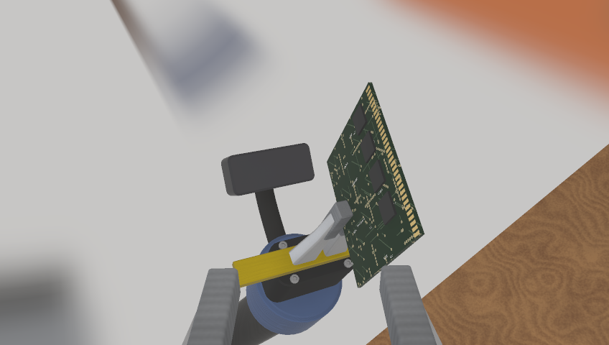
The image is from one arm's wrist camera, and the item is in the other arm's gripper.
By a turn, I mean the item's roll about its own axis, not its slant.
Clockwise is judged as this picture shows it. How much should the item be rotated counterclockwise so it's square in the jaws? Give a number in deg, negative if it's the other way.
+10
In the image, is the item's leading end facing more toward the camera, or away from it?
Toward
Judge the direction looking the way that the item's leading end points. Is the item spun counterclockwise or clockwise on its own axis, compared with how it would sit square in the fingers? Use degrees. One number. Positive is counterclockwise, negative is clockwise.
+10
